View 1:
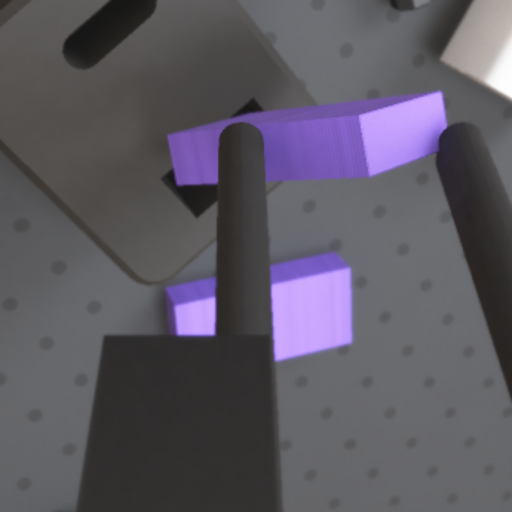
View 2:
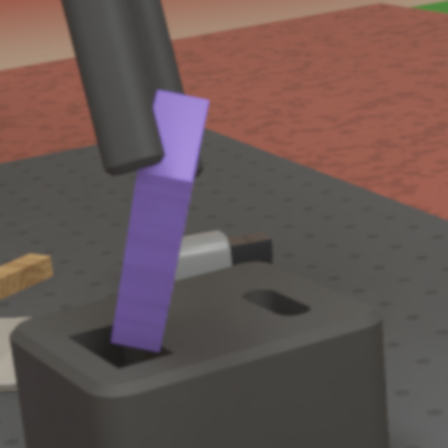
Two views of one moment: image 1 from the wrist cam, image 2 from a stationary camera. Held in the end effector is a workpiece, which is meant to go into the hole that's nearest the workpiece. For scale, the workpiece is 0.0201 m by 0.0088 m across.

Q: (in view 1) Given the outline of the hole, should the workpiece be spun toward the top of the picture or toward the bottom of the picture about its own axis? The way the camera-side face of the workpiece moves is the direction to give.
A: down

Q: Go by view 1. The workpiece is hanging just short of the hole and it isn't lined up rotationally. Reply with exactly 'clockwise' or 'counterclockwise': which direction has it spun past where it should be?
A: clockwise

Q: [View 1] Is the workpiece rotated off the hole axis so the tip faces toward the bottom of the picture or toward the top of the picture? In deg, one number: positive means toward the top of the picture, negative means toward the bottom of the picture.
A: -18

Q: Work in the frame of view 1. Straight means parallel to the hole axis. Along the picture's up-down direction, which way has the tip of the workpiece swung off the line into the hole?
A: Downward

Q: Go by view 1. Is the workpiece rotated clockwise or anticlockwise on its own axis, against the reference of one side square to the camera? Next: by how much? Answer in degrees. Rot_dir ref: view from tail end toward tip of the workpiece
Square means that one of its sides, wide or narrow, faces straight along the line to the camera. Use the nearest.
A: anticlockwise, 8 degrees

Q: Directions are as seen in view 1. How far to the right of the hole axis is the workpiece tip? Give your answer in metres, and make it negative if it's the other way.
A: -0.004

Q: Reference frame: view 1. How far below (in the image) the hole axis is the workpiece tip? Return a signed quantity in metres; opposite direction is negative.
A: -0.005

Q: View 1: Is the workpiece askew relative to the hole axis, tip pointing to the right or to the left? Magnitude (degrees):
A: left, 26 degrees

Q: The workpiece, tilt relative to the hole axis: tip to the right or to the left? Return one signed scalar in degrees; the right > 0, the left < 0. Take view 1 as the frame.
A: -26
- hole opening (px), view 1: x=224, y=158
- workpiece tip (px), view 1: x=214, y=148
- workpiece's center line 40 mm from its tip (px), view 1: x=395, y=133
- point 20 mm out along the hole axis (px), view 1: x=261, y=199
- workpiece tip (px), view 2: x=144, y=306
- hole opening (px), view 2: x=119, y=344
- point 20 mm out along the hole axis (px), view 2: x=106, y=239
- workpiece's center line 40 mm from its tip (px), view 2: x=172, y=143
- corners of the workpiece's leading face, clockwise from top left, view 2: x=130, y=263, x=175, y=272, x=159, y=352, x=111, y=342
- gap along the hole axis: 0.006 m
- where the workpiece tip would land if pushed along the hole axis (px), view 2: x=147, y=336
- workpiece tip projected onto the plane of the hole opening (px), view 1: x=204, y=137

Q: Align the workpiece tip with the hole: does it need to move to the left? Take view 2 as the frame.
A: yes

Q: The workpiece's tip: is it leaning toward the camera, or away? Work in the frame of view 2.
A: away

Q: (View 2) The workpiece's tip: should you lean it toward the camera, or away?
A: toward
